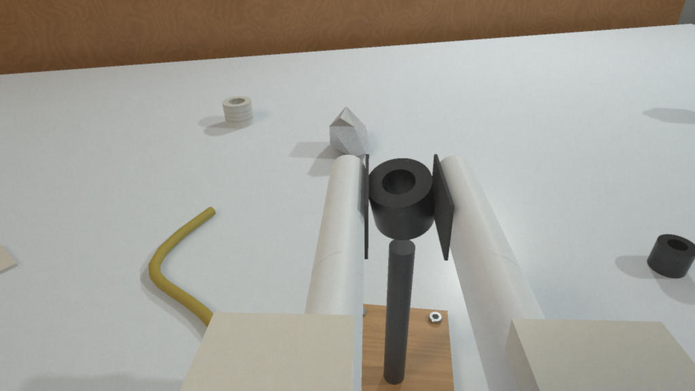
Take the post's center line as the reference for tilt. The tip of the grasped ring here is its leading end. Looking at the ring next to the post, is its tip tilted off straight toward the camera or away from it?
Its tip is tilted off away from the camera.
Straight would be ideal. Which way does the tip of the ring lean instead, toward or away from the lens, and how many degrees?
Away from the lens, 16.8°
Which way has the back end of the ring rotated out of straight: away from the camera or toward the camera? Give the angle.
Toward the camera, 16.8°
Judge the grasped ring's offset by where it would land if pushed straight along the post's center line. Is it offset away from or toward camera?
Toward
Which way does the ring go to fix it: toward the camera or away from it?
Away from the camera, 1 mm.
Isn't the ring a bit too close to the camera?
Yes
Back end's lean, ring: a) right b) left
b
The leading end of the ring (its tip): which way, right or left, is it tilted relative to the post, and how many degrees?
Right, 7.9°
